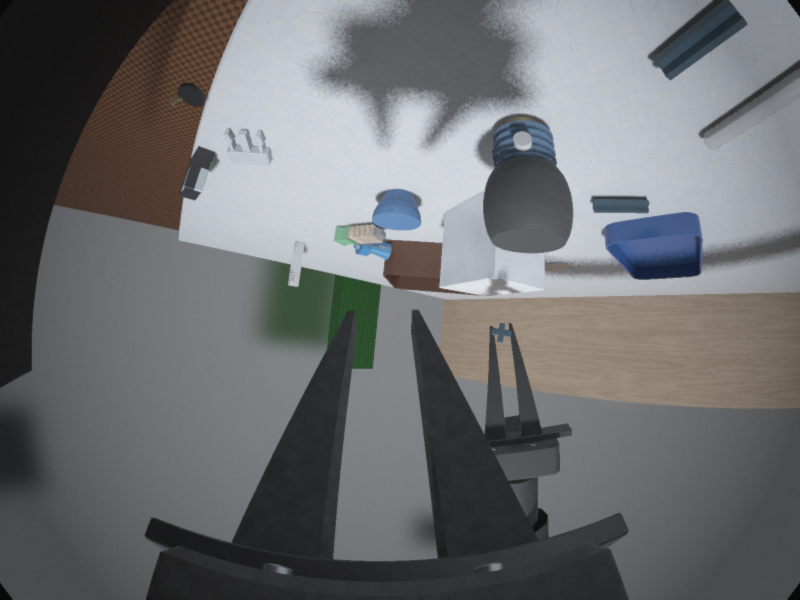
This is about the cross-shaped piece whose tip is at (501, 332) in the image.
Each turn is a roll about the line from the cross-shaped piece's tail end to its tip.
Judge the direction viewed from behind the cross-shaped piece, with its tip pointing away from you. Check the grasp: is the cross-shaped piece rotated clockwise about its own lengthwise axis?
no

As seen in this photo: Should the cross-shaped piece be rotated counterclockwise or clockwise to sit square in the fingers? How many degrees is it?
17 degrees counterclockwise

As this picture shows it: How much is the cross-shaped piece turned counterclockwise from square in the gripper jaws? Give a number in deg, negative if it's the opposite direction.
-17

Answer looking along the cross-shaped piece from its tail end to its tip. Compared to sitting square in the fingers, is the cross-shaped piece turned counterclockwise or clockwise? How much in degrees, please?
17 degrees counterclockwise
